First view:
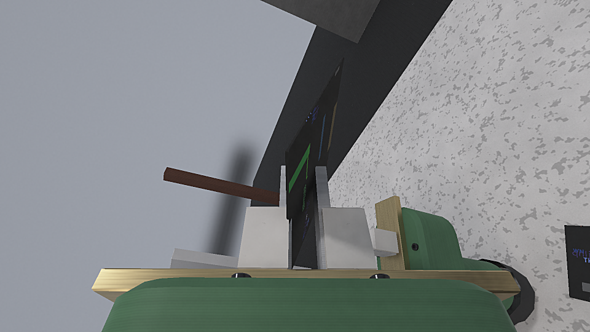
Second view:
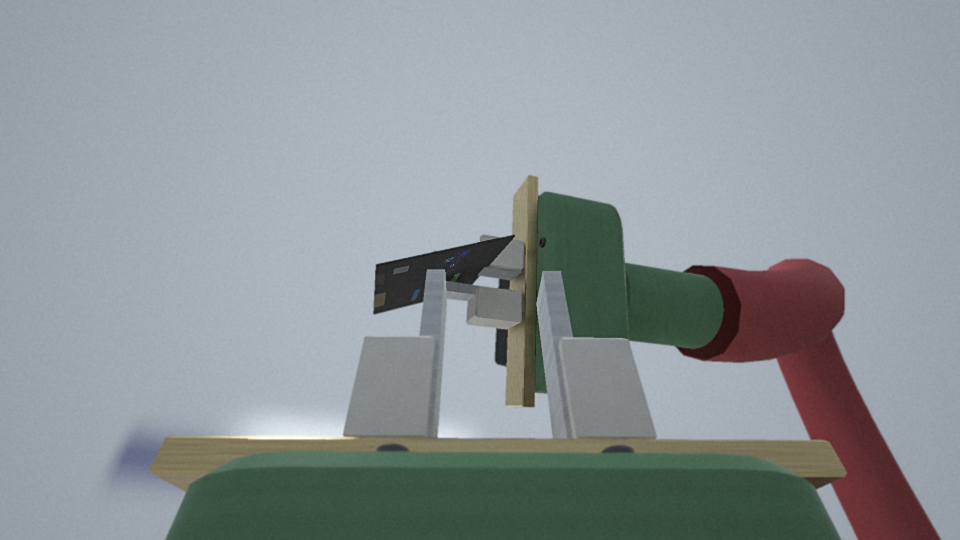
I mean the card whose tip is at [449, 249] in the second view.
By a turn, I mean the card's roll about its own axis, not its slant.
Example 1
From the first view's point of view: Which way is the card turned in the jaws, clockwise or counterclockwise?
Clockwise
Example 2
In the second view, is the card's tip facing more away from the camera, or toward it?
Toward
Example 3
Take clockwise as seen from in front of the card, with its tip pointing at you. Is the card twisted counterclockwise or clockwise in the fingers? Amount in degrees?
Counterclockwise, 22 deg
